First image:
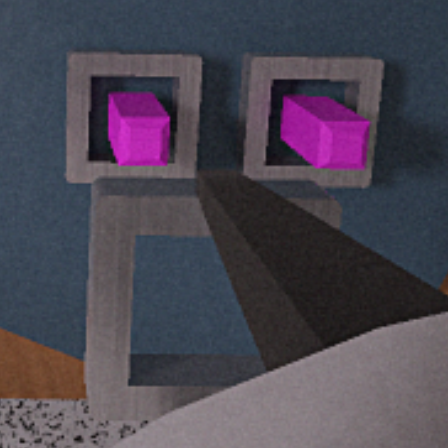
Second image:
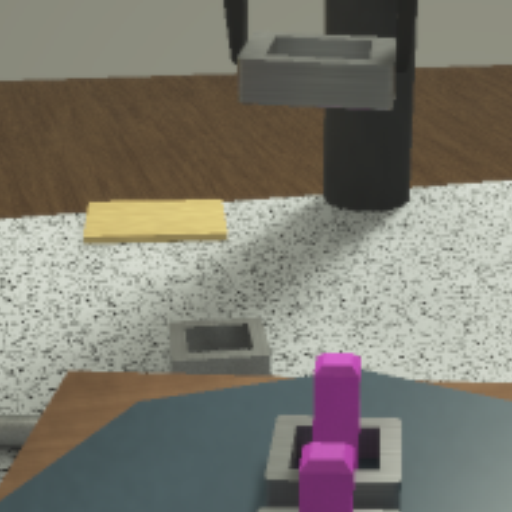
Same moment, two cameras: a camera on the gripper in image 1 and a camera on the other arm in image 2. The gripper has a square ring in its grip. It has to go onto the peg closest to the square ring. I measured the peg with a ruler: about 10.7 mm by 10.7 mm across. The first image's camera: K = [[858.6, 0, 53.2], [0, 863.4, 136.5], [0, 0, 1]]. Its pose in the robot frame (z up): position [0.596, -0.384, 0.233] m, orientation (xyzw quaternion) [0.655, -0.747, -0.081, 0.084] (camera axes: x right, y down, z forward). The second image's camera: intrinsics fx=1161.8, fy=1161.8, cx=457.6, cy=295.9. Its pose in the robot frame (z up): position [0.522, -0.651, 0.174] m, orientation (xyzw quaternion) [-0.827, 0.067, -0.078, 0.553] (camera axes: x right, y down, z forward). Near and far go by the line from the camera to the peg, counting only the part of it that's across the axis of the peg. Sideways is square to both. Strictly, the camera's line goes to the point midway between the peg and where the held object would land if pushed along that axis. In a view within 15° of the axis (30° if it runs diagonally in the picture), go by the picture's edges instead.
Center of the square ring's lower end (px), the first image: (198, 285)
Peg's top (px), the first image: (145, 144)
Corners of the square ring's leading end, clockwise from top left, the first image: (91, 175), (319, 179), (299, 387), (84, 386)
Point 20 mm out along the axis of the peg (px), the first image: (158, 169)
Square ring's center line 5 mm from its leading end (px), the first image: (205, 300)
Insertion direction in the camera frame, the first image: [-0.02, -0.23, 0.97]
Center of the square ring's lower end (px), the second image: (320, 90)
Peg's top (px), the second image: (337, 359)
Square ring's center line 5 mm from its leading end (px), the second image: (320, 67)
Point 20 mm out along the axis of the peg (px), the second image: (339, 280)
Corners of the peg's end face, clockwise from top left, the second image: (324, 352), (352, 353), (351, 365), (322, 364)
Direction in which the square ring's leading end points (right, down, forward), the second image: [-0.06, 0.92, 0.38]
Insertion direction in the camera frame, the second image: [-0.06, 0.92, 0.38]
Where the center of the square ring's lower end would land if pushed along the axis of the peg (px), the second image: (317, 358)
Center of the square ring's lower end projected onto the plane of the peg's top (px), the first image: (144, 165)
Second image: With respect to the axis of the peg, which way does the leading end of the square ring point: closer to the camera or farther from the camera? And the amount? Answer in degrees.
0 deg
